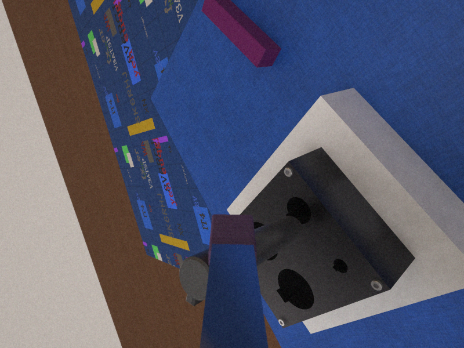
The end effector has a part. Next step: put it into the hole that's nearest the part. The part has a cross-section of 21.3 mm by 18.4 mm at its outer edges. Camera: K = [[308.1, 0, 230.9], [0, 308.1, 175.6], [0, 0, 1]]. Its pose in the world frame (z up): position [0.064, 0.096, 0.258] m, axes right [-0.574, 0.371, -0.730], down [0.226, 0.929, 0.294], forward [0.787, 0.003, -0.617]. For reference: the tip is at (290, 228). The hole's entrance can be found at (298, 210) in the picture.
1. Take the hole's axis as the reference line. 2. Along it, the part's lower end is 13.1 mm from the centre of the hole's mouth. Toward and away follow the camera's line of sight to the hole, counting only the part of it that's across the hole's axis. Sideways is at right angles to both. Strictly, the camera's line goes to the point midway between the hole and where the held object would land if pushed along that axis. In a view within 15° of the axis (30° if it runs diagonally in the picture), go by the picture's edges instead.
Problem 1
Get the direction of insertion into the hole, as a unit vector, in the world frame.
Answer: [0.00, 0.00, -1.00]

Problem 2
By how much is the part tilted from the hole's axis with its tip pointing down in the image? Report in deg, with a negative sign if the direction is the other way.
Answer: 3

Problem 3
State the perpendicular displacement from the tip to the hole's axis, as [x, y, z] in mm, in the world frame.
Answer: [-1.3, -8.3, 0.0]

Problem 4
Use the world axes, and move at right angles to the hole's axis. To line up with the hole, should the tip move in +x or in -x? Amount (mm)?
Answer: 1.3 mm -x

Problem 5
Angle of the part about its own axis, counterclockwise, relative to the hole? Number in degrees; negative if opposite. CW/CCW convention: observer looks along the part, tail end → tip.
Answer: 34

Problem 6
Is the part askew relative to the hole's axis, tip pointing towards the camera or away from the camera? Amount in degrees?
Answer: 22° away

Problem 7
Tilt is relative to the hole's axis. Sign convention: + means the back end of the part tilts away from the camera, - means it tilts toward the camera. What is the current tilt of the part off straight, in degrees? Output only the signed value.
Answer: -22
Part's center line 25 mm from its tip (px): (275, 236)
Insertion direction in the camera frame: [0.73, -0.29, 0.62]
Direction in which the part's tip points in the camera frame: [0.54, -0.06, 0.84]
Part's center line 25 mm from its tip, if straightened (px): (267, 243)
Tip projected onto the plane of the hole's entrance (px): (301, 221)
